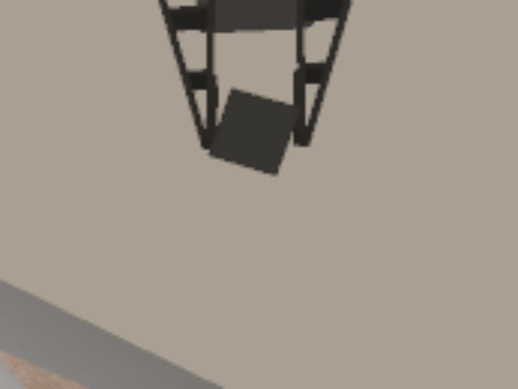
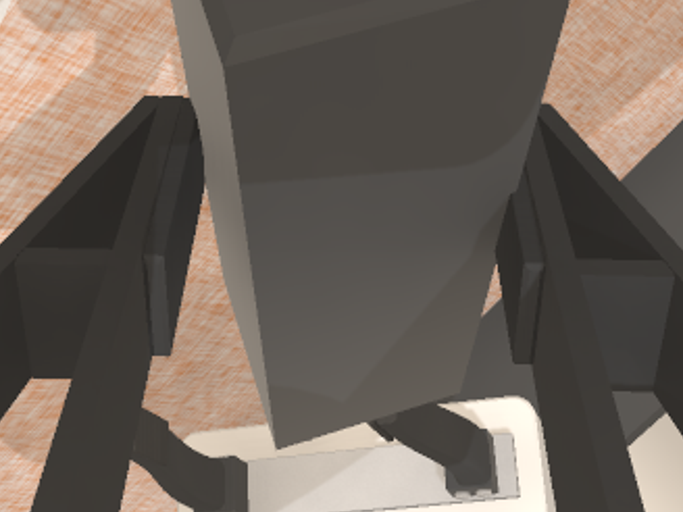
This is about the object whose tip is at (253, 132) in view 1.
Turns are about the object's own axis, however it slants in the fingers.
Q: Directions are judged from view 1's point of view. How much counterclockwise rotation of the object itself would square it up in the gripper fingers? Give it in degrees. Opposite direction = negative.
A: 19
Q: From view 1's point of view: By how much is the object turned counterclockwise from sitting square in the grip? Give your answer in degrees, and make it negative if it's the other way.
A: -19
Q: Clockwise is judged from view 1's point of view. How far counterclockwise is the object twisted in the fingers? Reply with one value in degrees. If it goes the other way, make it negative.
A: -19
